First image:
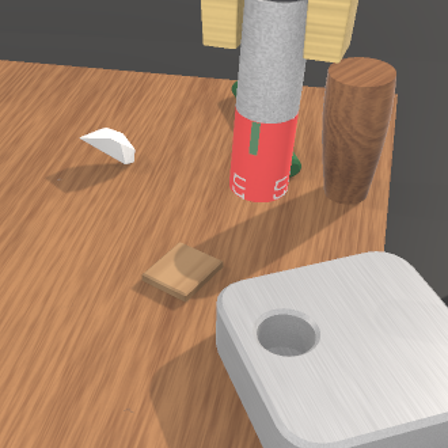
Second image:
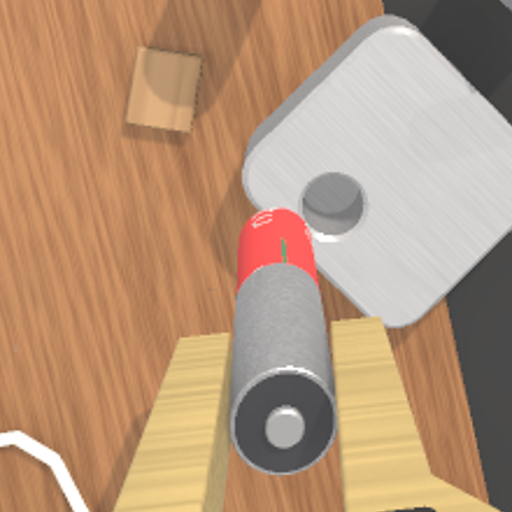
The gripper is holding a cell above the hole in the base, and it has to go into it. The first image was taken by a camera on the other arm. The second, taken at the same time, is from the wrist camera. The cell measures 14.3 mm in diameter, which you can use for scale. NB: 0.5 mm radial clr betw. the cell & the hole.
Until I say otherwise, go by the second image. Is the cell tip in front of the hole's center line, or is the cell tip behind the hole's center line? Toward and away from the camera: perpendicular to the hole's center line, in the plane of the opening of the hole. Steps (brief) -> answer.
The second image: tip at (275, 242), hole at (333, 207)
The first image: tip at (258, 186), hole at (286, 331)
Let g be the gap along the axis, d the offset away from the second image's camera, and s the offset to the right in the second image
s ≈ -12.9 mm
In the second image it looks 5.0 mm out along the axis: 0.4 g + 0.91 d + 0.07 s = 5.0
In the first image it looks 34.8 mm out along the axis: 0.7 g - 0.69 d - 0.19 s = 34.8
Solving: g = 36.7 mm, d = -9.6 mm
Answer: in front
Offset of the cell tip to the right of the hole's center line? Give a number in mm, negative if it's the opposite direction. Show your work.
Tip at (275, 242), hole at (333, 207)
Gap along the axis ≈ 36.8 mm
Pushed straight in, it lands at (279, 171)
Its miss has a component of 52.7 px to the left
Scale that way ≈ 4.08 px/mm
Offset = 52.7 / 4.08 = 12.9 mm
Answer: -12.9
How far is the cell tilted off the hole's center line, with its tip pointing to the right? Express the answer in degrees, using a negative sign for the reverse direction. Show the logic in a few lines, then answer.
Tip at (275, 242)
50 mm back along its center line: (284, 423)
If it were straight, that would be at (263, 426)
The difference has a component of 21.0 px to the right
At about 7.79 px/mm, that's 21.0 / 7.79 = 2.7 mm
Its rear end leans asin(2.7 / 50) = 3° that way, so its tip points to the left
Answer: -3
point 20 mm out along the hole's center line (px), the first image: (291, 274)
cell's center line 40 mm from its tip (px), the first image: (275, 34)
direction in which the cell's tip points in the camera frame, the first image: [0.01, 0.77, 0.63]
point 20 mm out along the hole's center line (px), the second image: (337, 246)
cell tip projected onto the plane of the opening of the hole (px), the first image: (252, 295)
